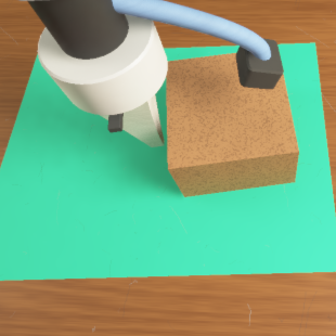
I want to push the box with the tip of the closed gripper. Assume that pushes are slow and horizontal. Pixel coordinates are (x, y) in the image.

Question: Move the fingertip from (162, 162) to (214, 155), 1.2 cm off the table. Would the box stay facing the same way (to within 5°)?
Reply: No.
